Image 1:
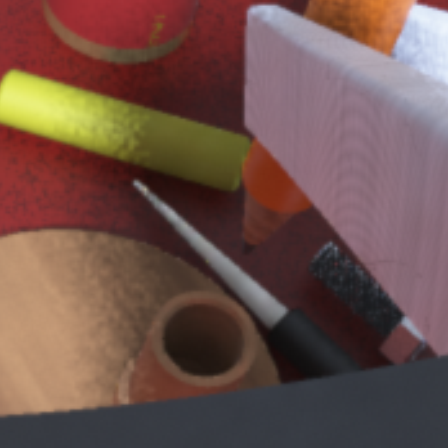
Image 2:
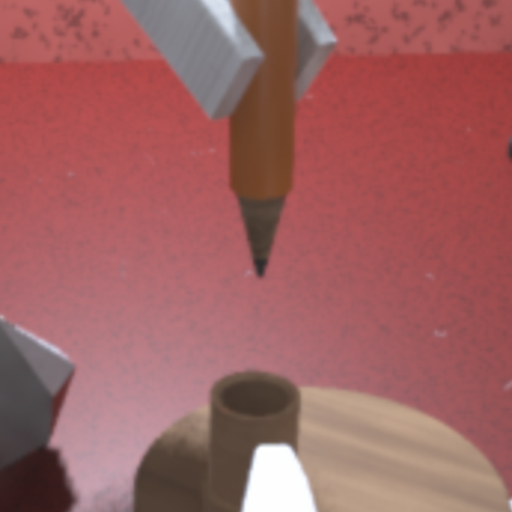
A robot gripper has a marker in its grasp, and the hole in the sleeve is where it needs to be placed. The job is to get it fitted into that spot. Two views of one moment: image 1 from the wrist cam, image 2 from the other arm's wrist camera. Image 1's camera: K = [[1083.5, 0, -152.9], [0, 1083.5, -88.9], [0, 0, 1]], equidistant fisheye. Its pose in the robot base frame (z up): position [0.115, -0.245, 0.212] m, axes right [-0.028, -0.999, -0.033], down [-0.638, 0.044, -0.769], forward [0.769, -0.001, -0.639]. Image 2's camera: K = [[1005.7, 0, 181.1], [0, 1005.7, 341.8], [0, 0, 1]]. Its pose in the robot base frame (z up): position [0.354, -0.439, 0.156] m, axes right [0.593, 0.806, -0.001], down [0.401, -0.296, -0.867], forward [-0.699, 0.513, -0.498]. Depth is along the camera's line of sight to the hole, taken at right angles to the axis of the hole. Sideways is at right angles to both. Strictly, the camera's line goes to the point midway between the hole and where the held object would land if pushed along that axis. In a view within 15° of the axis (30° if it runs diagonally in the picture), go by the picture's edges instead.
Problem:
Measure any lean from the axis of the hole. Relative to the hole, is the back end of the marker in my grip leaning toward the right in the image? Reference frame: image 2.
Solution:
No

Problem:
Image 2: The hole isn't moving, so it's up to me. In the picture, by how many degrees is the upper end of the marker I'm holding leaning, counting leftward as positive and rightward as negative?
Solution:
1.5°

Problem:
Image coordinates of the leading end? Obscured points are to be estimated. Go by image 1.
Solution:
[245, 252]

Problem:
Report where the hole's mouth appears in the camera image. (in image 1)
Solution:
[204, 337]

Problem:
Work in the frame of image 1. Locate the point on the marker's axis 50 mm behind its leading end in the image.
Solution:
[340, 50]

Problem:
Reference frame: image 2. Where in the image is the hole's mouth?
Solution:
[255, 394]

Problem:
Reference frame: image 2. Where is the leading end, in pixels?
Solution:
[260, 277]

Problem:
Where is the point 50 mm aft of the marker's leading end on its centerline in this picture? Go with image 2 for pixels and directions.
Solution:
[263, 45]

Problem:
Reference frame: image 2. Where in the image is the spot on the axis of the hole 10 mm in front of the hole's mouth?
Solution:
[256, 357]

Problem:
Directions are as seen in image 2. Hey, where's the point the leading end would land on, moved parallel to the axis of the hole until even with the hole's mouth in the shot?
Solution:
[255, 395]

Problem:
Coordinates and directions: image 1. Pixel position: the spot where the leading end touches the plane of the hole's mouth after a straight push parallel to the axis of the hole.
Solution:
[205, 336]
